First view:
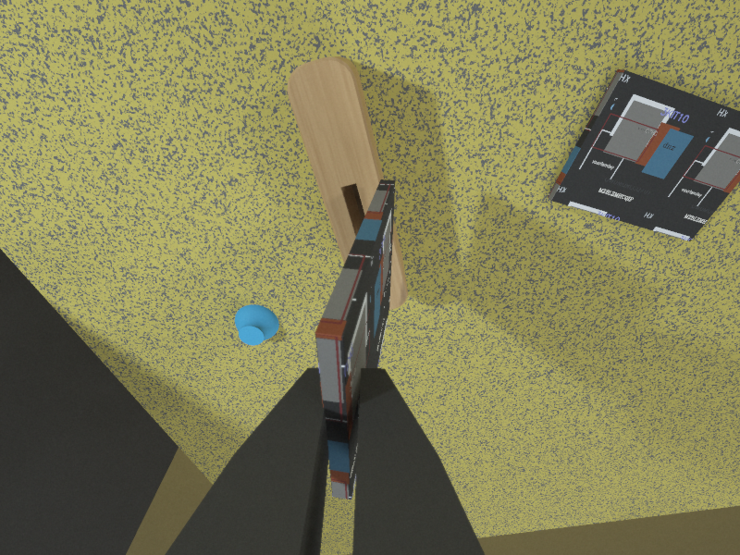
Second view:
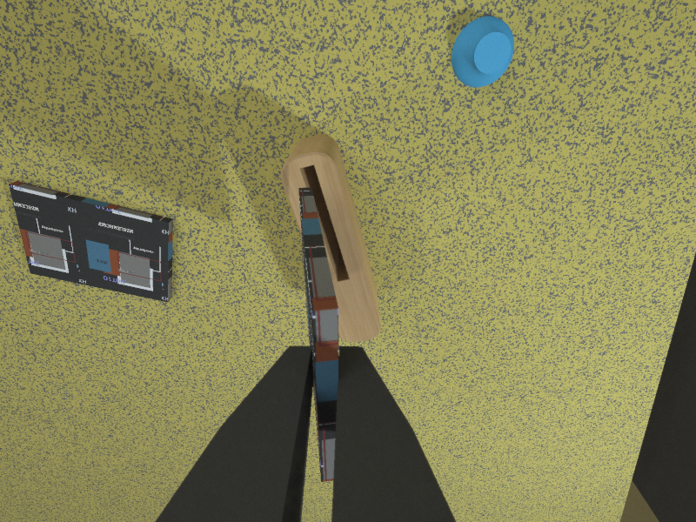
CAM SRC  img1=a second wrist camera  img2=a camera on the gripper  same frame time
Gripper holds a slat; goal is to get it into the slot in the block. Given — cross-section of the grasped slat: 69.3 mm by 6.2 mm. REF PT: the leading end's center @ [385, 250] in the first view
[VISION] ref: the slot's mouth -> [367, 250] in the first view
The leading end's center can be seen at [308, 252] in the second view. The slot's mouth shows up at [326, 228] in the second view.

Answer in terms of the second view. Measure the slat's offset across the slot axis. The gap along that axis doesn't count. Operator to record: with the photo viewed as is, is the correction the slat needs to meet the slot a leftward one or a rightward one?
Rightward
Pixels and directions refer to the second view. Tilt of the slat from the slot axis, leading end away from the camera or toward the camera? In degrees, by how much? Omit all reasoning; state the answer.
4° away
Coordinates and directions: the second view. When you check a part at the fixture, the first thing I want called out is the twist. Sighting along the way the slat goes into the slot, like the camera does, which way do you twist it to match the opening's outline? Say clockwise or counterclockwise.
counterclockwise
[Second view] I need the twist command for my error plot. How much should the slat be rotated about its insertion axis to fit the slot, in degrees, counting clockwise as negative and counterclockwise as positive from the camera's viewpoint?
15°
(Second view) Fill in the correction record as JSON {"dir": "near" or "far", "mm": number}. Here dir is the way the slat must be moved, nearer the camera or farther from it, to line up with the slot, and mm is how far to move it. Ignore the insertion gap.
{"dir": "near", "mm": 8}
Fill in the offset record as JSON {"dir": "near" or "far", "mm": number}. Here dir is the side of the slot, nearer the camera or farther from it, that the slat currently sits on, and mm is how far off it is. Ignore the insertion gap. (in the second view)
{"dir": "far", "mm": 8}
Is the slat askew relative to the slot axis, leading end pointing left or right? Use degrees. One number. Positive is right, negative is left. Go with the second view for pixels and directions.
-9
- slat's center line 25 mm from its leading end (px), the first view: [377, 279]
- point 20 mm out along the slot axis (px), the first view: [367, 269]
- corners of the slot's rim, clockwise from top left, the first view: [341, 187], [356, 183], [389, 302], [377, 305]
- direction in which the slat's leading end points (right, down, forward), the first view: [0.17, -0.55, 0.82]
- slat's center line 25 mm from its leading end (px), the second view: [311, 277]
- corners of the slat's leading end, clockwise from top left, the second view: [298, 187], [311, 187], [317, 305], [306, 306]
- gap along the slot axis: 14 mm
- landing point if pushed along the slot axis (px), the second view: [311, 239]
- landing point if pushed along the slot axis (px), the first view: [384, 238]
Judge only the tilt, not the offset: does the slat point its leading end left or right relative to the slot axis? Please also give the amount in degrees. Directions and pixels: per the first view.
9° right
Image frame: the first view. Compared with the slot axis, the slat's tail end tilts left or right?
left
